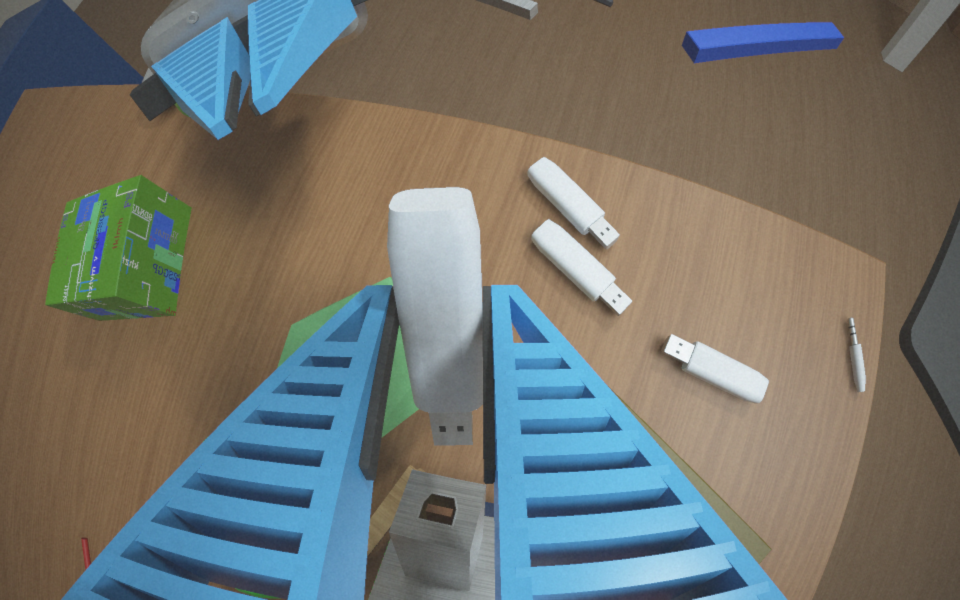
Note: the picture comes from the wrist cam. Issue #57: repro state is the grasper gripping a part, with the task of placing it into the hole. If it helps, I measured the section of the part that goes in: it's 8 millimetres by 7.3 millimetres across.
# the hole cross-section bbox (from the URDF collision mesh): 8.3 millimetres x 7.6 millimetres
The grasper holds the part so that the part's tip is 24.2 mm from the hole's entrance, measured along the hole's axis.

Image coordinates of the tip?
[454, 432]

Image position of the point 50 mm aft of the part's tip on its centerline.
[431, 209]

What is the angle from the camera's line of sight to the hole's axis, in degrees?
26.9°

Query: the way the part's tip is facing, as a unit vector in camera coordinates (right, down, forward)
[0.03, 0.82, 0.57]

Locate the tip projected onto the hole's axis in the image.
[433, 455]

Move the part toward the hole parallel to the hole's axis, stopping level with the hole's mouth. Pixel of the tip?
[456, 487]

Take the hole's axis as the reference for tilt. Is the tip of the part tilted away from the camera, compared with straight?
No

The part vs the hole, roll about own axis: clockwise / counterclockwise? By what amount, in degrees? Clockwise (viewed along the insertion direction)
counterclockwise, 12.0°

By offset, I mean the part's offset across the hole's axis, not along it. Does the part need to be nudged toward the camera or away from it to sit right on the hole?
Toward it

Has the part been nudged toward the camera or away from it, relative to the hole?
Away from it

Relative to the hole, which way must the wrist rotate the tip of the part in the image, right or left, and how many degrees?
Left, 2.9 degrees

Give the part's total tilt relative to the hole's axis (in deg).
3.7°
